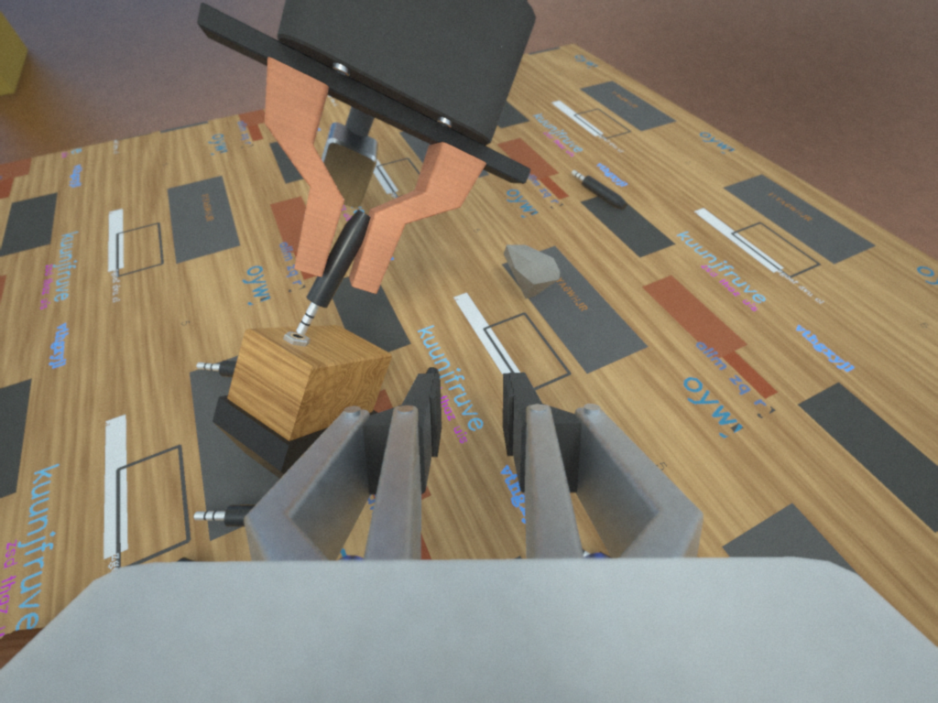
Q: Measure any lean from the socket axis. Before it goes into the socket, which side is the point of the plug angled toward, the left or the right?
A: It's angled toward the left.

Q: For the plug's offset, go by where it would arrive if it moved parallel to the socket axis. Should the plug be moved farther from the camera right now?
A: Yes
